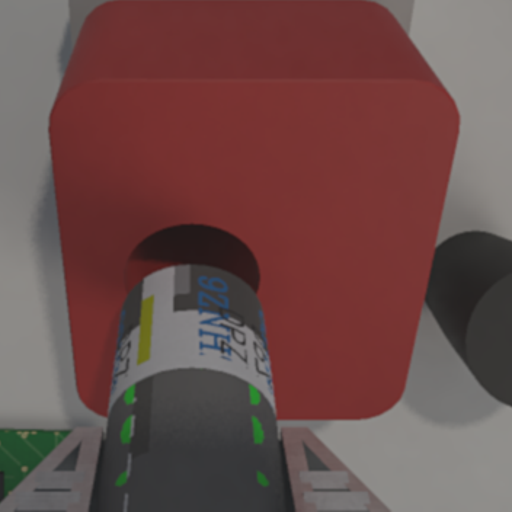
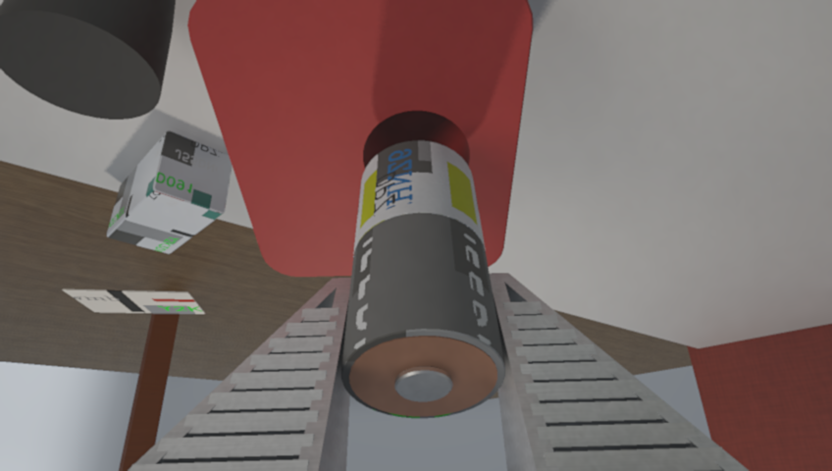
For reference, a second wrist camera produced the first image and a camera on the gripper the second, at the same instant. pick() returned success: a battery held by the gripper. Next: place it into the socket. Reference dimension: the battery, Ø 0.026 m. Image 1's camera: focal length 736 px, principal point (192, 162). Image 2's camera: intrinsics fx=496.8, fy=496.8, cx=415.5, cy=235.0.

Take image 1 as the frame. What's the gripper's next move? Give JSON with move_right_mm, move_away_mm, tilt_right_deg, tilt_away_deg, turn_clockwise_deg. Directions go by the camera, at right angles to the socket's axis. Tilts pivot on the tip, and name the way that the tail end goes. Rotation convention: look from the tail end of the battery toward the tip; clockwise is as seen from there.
{"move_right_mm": 0.0, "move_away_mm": 0.2, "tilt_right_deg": 0, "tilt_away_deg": 0, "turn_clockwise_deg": 0}
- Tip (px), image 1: (192, 320)
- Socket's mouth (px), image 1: (191, 279)
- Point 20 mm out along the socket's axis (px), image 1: (192, 354)
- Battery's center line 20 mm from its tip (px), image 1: (192, 407)
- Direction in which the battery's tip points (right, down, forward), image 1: [0.00, -0.51, 0.86]
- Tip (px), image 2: (417, 188)
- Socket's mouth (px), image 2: (416, 158)
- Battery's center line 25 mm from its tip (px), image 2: (419, 266)
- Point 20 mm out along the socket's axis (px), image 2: (417, 210)
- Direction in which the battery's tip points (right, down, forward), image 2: [-0.02, -0.68, 0.73]
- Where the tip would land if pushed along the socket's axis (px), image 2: (416, 159)
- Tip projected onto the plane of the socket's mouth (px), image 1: (191, 278)
